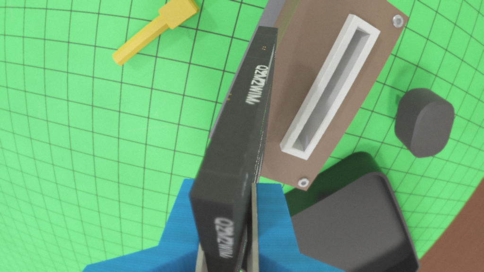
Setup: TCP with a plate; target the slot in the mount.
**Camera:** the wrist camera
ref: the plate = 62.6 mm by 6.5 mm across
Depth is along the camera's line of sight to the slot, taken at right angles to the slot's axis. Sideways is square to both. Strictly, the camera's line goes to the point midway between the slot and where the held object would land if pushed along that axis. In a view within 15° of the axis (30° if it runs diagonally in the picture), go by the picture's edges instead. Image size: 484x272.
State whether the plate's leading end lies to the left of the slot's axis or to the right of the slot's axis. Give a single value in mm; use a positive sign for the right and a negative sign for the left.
-27
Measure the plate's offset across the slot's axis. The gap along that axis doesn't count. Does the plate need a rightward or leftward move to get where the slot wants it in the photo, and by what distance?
Rightward, 27 mm
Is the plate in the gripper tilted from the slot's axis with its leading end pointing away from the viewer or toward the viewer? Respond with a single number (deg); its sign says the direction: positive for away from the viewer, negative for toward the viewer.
-4.5
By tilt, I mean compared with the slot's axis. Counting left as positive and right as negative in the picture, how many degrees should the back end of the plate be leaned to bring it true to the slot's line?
-18.1°
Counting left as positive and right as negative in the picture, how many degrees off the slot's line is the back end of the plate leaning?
18.1°
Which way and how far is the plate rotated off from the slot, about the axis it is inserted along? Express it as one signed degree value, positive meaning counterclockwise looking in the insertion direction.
+20.3°
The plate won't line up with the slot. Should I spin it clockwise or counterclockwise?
Spin it 20.3° clockwise.
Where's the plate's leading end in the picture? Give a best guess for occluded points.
[262, 101]
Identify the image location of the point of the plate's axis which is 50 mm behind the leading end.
[235, 209]
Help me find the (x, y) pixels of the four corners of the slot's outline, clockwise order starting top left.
[358, 26], [371, 34], [304, 152], [291, 147]
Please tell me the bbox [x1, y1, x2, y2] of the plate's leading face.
[250, 25, 278, 156]
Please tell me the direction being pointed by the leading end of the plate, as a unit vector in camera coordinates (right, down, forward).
[0.20, -0.67, 0.72]
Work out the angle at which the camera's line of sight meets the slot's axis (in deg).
27.8°
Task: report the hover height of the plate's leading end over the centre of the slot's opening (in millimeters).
8 mm
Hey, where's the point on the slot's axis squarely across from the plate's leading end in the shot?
[337, 100]
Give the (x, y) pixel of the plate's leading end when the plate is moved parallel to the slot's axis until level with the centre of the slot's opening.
[260, 94]
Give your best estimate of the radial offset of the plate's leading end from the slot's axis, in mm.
32 mm
